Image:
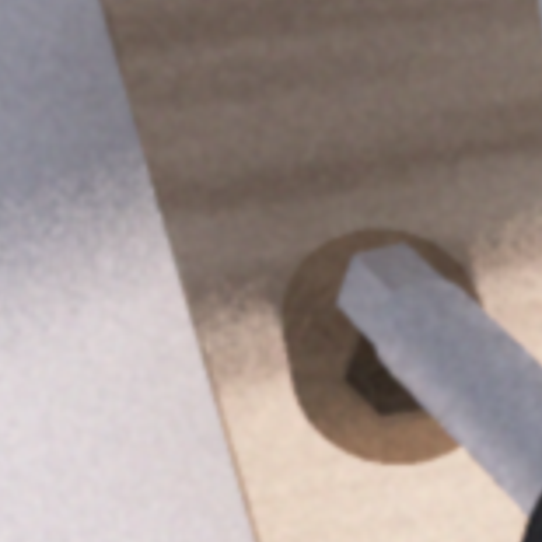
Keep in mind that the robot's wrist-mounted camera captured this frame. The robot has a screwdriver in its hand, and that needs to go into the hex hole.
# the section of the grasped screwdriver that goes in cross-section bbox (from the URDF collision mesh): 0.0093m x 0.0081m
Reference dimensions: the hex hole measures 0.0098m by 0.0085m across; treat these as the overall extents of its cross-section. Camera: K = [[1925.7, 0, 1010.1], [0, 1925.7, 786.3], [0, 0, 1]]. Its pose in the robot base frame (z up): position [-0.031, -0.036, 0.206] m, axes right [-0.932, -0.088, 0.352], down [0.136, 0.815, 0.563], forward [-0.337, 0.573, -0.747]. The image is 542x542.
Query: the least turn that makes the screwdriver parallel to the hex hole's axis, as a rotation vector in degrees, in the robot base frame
[1, 14, 0]
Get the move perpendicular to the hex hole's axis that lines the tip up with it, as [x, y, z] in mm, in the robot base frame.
[-0.7, 9.8, 0.0]
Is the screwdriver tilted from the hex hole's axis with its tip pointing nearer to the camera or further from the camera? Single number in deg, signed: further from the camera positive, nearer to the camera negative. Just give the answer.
-3
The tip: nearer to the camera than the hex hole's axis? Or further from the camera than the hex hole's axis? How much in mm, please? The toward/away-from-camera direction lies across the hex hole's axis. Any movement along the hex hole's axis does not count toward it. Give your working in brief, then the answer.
Tip at (385,289), hex hole at (398,374)
Gap along the axis ≈ 4.0 mm
Pushed straight in, it lands at (380,273)
Its miss has a component of 102.5 px nearer to the camera
Scale that way ≈ 10.51 px/mm
Offset = 102.5 / 10.51 = 9.8 mm
Answer: nearer, 9.8 mm
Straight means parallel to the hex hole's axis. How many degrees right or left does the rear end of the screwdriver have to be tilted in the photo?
14° left.
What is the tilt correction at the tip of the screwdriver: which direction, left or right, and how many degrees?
Right, 14°
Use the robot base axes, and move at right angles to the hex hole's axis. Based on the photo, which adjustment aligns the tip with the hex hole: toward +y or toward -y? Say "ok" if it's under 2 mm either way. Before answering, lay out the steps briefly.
Move to the right ≈ -1.0 mm, along [-0.99, -0.17, 0.00]
Move further from the camera ≈ 9.8 mm, along [-0.17, 0.99, 0.00]
y: -1.0 × -0.17 + 9.8 × 0.99 = 9.9 mm
Answer: +y
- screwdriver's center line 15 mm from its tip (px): (450,353)
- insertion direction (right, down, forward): [-0.35, -0.56, 0.75]
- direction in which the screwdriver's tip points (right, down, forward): [-0.57, -0.52, 0.64]
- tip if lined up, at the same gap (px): (403,391)
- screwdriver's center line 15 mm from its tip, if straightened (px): (405,356)
